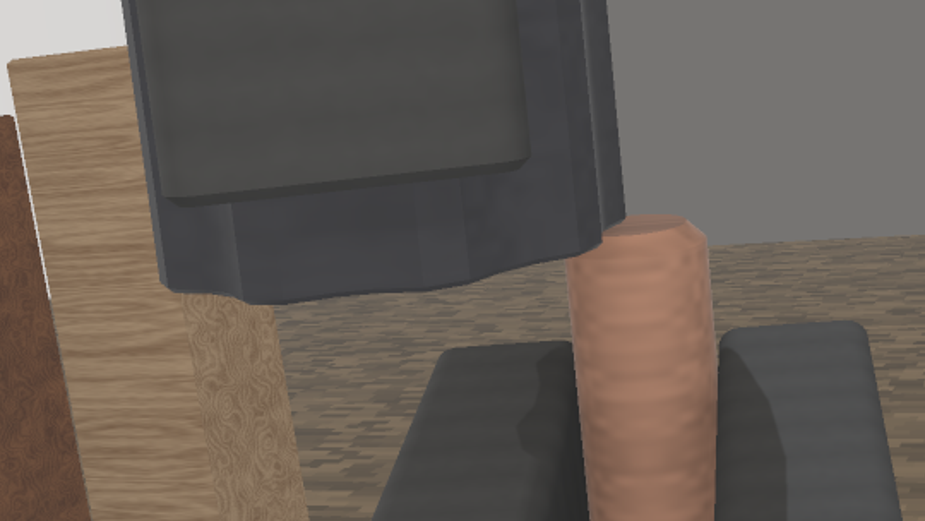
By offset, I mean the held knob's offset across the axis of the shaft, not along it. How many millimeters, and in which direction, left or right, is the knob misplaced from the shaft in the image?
13.3 mm, left
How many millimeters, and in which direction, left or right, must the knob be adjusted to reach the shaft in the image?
13.3 mm, right
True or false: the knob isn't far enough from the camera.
True
